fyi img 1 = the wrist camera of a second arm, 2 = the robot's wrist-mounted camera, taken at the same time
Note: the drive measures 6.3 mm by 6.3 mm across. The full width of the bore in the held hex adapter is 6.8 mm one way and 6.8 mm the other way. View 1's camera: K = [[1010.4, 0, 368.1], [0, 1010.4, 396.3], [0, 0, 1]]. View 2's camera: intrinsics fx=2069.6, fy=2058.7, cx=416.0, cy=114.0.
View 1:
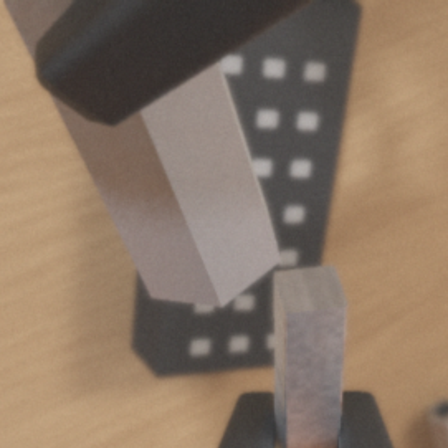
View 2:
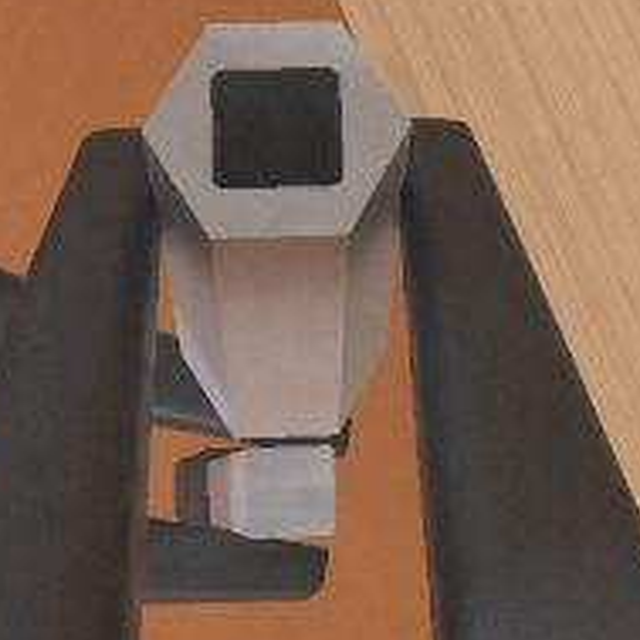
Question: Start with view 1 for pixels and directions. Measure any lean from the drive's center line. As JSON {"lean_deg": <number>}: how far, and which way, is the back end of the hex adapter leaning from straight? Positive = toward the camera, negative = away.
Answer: {"lean_deg": 7}
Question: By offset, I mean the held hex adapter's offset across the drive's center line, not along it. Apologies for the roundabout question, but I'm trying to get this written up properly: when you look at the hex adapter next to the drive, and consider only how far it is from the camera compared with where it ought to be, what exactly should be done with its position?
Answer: Move it farther from the camera
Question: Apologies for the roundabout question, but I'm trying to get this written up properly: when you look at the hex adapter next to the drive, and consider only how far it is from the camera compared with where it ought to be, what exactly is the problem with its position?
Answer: It's too close to the camera
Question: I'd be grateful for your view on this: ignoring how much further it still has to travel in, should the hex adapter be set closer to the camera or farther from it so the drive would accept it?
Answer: farther
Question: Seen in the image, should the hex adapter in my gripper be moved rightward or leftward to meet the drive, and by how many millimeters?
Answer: Rightward, 9.3 mm
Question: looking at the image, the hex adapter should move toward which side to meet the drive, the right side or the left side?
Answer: the right side
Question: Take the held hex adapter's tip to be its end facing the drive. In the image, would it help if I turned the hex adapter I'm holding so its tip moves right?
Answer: No
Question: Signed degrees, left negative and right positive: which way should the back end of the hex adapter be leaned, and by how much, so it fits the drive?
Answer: +13°
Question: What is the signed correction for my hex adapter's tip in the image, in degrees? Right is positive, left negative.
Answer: -13°
